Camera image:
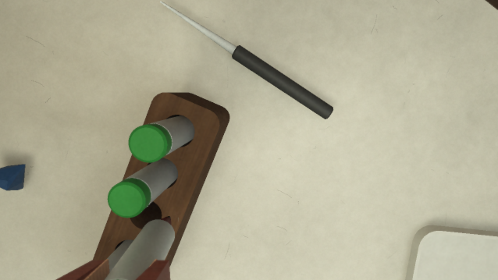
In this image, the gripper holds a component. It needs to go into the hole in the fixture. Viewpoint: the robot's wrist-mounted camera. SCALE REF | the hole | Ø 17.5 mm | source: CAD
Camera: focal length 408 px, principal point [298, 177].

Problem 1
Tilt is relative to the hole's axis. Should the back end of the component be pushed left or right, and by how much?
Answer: Left, 3.3°
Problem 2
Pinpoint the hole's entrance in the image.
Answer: [145, 214]
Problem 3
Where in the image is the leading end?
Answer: [169, 217]
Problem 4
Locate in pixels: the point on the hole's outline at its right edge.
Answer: [161, 214]
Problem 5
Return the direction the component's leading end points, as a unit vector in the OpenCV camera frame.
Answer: [-0.13, -0.20, 0.97]
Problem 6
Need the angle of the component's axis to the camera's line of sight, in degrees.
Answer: 19.6 degrees
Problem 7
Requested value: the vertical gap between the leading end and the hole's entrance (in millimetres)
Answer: 6.1 mm
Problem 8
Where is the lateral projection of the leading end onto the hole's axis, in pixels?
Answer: [142, 218]
